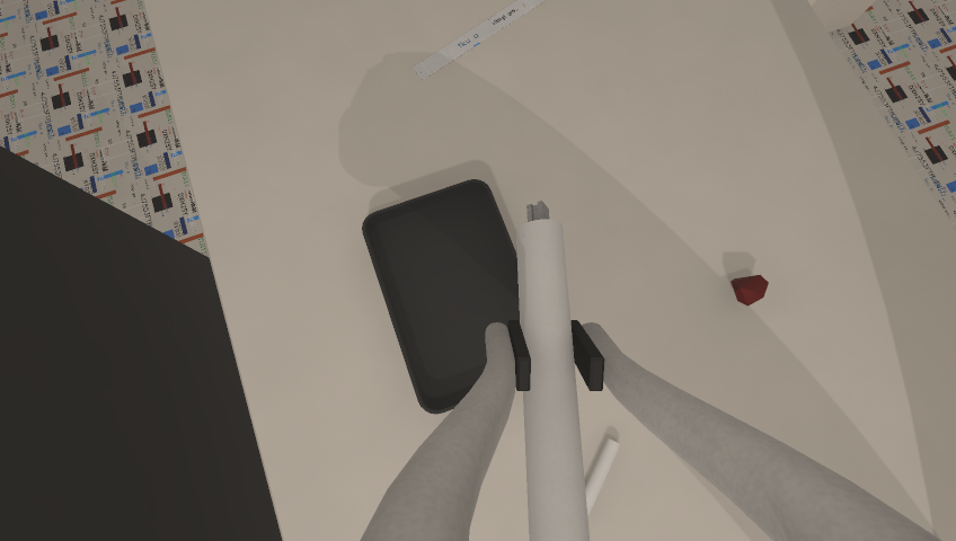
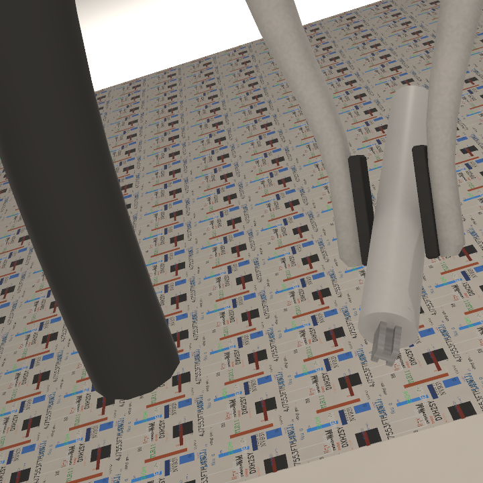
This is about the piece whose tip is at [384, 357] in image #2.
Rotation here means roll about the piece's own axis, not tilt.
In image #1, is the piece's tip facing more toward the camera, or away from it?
Away
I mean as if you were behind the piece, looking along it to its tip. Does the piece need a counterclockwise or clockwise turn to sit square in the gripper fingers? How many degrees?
Clockwise, 31°
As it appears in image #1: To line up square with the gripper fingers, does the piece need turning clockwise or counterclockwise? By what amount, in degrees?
Clockwise, 31°
